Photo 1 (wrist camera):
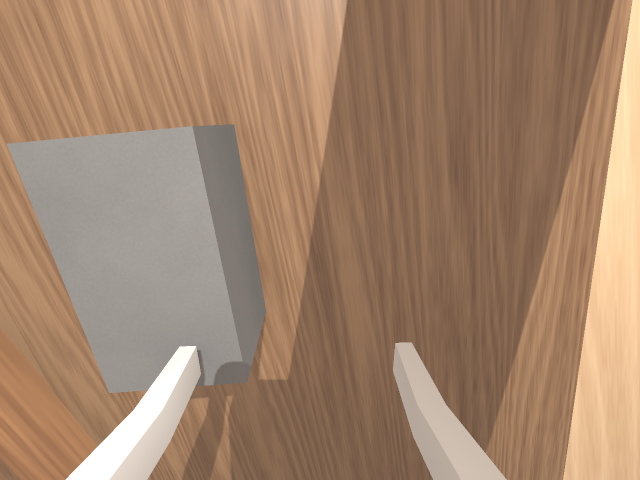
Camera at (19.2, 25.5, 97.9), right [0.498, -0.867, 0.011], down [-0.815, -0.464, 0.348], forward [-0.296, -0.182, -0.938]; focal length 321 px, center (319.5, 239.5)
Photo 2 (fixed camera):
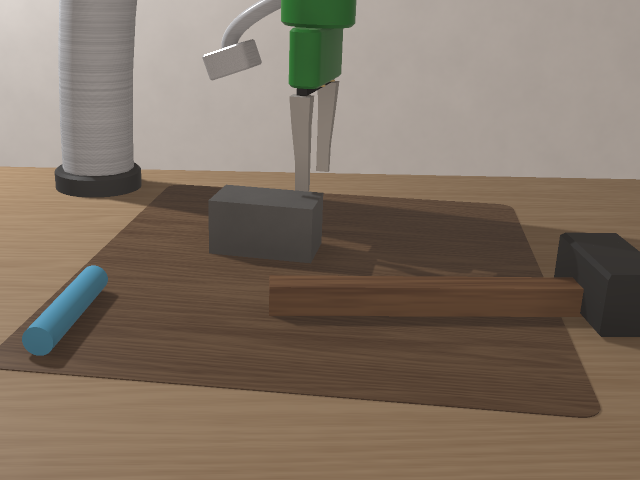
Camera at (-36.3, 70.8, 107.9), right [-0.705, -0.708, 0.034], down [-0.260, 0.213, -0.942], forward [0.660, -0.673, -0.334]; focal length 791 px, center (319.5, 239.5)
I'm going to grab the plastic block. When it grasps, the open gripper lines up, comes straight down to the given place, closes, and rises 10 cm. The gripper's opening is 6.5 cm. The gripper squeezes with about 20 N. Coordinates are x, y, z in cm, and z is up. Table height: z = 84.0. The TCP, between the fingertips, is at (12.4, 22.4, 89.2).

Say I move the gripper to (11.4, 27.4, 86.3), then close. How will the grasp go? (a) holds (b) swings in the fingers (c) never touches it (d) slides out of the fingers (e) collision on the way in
a

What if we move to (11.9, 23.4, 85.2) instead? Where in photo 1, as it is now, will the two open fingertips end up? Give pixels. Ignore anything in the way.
(203, 296) and (347, 294)

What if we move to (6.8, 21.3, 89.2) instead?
(169, 471) and (336, 468)

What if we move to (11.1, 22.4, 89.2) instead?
(183, 387) and (372, 384)

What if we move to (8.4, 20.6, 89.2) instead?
(201, 453) and (372, 450)
